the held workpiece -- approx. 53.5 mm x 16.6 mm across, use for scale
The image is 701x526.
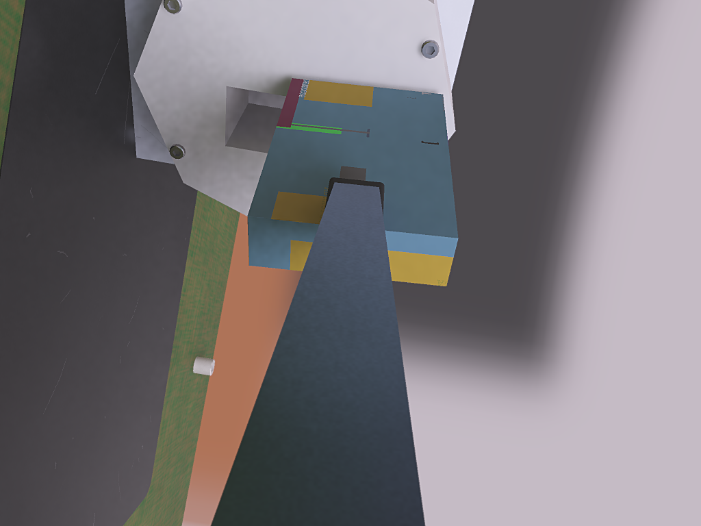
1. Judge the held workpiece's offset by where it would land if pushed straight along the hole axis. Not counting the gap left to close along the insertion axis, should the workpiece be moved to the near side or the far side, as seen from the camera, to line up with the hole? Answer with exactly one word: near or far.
far

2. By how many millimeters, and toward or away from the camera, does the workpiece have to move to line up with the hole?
17 mm away from the camera.

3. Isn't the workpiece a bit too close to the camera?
Yes

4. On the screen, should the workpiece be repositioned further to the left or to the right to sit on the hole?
It should be repositioned further to the left.

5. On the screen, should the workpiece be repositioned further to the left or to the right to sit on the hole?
It should be repositioned further to the left.

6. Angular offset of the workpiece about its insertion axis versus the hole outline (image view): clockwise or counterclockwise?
counterclockwise

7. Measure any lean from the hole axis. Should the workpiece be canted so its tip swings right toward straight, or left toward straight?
Right

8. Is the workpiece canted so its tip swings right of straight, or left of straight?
Left

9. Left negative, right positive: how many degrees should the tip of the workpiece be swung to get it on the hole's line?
2°

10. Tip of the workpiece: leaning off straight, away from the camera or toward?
Toward

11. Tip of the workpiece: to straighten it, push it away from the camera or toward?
Away
